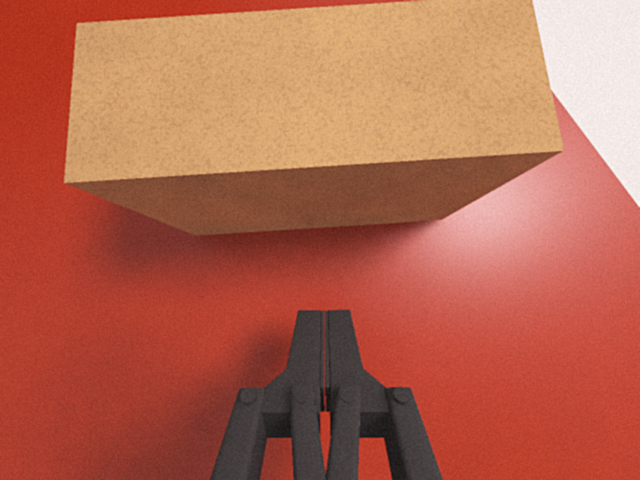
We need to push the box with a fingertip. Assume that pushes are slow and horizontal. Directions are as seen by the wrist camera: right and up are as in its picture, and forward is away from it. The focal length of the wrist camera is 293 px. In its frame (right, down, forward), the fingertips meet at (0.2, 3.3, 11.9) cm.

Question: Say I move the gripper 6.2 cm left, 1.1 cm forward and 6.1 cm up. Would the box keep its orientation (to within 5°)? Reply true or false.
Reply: false

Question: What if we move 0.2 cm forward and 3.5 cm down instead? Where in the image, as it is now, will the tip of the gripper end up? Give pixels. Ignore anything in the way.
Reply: (324, 407)
